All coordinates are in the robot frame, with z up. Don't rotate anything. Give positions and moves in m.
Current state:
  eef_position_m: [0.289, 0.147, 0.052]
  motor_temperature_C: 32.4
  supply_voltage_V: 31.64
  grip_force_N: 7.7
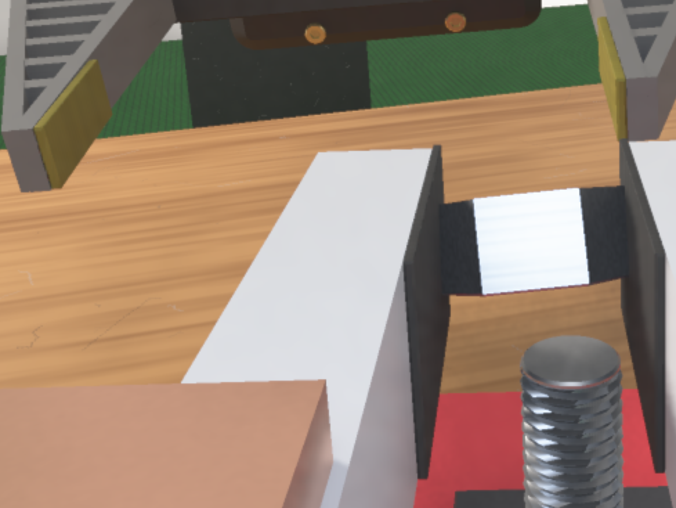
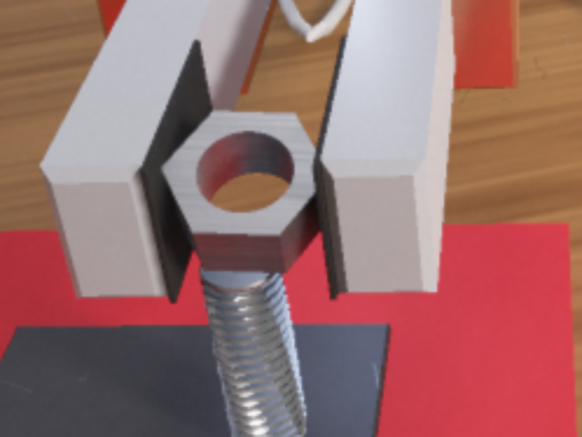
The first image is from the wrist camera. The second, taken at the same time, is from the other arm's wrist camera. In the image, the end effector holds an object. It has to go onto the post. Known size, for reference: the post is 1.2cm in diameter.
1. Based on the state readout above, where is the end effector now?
[0.289, 0.147, 0.052]
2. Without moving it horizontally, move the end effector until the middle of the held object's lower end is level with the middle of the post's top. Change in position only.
[0.000, 0.000, -0.009]
